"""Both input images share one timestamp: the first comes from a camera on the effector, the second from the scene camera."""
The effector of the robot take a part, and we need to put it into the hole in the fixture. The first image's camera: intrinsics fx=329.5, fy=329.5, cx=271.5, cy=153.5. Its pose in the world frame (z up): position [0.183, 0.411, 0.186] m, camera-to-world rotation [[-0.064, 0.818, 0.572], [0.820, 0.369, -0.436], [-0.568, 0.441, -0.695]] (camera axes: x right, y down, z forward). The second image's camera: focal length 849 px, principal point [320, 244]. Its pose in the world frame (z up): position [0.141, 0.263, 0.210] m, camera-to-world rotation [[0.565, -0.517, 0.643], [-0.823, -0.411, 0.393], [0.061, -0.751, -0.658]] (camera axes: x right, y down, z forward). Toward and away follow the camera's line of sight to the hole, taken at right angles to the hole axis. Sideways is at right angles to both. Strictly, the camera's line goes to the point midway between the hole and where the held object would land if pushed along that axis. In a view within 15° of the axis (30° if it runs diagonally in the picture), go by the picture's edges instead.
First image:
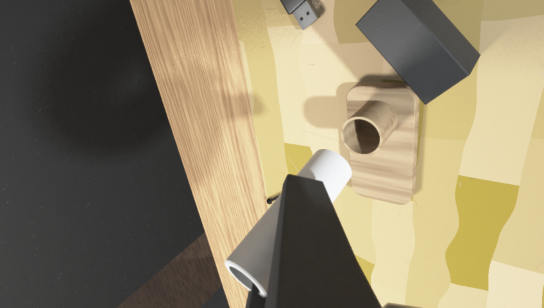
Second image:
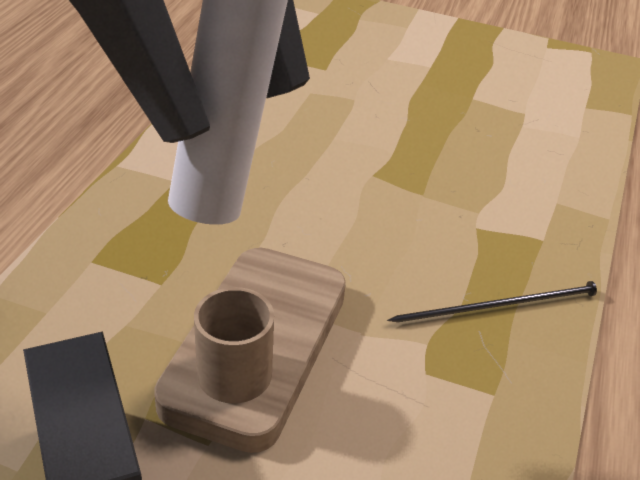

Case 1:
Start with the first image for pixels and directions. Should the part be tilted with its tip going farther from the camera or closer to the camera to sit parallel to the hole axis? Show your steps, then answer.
Tip at [332, 165]
50 mm back along its center line: [259, 260]
If it were straight, that would be at [262, 239]
The difference has a component of 21.0 px farther from the camera
At about 1.63 px/mm, that's 21.0 / 1.63 = 12.9 mm
Its rear end leans asin(12.9 / 50) = 15° that way, so its tip points closer to the camera
Answer: farther
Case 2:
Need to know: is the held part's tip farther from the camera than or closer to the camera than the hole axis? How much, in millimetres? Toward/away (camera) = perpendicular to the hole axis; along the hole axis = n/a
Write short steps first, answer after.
The first image: tip at [332, 165], hole at [360, 136]
The second image: tip at [204, 206], hole at [234, 315]
Let g be the gap along the axis, d the offset away from the first image's camera, and s the offset to the right in the first image
s ≈ -0.6 mm
In the first image it looks 16.6 mm out along the axis: 0.54 g + 0.84 d = 16.6
In the second image it looks -7.0 mm across the axis (right is positive): 0.9 d - 0.44 s = -7.0
Solving: g = 43.3 mm, d = -8.1 mm
Answer: closer, 8.1 mm
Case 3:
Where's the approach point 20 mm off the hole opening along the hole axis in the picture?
[345, 153]
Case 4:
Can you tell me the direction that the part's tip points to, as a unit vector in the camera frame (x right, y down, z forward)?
[0.59, -0.63, 0.50]
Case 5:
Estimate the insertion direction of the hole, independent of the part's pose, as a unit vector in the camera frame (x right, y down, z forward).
[0.57, -0.44, 0.69]
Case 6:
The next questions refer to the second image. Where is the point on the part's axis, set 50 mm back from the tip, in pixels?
[243, 7]
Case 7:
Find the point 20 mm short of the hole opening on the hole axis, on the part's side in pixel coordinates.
[233, 263]
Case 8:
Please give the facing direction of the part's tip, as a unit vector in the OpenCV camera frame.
[-0.24, 0.85, 0.47]
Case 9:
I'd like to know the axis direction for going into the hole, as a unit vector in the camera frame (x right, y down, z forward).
[-0.06, 0.75, 0.66]
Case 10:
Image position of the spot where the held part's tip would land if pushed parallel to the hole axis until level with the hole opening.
[209, 326]
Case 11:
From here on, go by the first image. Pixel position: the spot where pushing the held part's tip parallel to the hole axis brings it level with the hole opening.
[369, 126]
